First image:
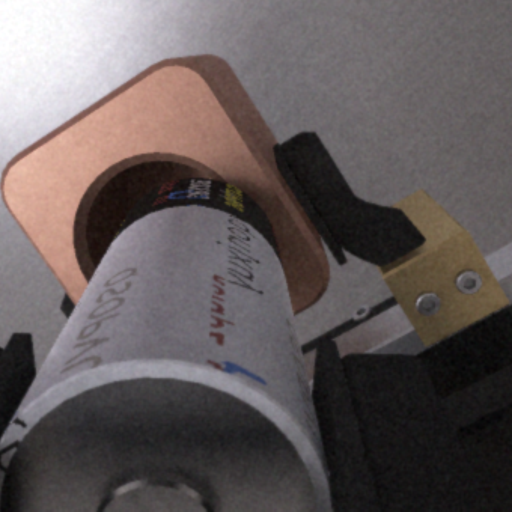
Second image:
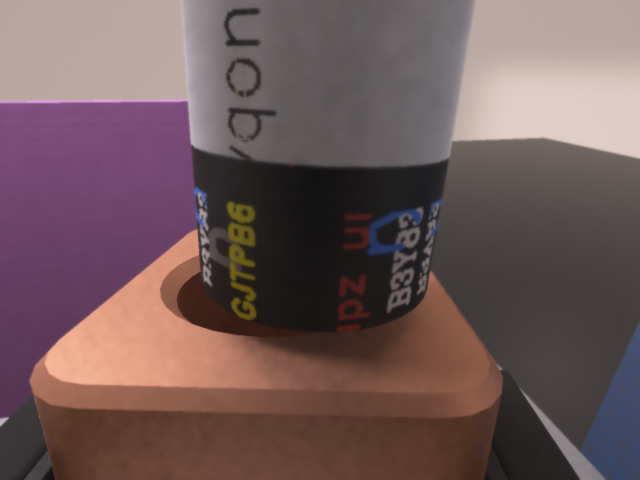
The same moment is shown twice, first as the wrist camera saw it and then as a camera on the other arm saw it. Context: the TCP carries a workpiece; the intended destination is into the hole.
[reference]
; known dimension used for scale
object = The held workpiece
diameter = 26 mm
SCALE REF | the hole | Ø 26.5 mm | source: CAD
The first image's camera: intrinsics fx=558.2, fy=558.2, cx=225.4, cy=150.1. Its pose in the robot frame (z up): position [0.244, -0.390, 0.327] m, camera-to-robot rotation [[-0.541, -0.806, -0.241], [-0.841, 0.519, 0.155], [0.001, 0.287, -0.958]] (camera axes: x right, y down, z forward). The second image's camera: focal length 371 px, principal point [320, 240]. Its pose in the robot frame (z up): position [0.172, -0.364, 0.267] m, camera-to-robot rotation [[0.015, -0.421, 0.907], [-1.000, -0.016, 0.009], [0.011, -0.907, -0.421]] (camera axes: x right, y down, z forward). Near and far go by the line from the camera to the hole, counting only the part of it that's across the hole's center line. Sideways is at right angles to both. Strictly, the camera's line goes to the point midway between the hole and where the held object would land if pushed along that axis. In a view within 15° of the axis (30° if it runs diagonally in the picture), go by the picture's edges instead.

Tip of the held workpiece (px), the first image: [197, 255]
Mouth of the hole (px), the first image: [161, 240]
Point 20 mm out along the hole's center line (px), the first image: [134, 292]
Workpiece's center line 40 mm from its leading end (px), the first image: [172, 426]
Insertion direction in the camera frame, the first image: [0.06, -0.18, 0.98]
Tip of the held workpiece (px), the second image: [314, 271]
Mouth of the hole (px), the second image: [281, 274]
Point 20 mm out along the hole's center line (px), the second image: [279, 117]
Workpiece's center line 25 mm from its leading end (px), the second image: [326, 35]
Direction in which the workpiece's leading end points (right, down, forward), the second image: [-0.05, 0.93, 0.35]
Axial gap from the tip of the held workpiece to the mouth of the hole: 3 mm
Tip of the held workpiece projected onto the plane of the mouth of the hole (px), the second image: [314, 290]
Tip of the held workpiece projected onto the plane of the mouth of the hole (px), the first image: [199, 249]
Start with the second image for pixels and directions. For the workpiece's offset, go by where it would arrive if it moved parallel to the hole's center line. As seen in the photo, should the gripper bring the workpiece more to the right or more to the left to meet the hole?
It should bring it more to the left.
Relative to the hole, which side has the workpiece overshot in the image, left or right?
Right
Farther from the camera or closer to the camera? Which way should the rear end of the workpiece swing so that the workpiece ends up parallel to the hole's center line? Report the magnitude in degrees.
Farther, 3°
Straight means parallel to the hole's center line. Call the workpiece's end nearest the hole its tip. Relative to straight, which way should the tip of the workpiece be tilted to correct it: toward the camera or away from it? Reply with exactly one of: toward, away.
toward
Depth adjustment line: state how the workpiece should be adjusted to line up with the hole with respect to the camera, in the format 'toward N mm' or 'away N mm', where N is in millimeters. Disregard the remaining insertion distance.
away 5 mm
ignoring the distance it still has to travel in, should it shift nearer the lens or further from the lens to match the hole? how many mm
further from the lens, 5 mm
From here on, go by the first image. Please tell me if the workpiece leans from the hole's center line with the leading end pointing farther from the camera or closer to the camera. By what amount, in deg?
0°
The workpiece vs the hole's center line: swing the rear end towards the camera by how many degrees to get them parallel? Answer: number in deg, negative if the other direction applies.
0
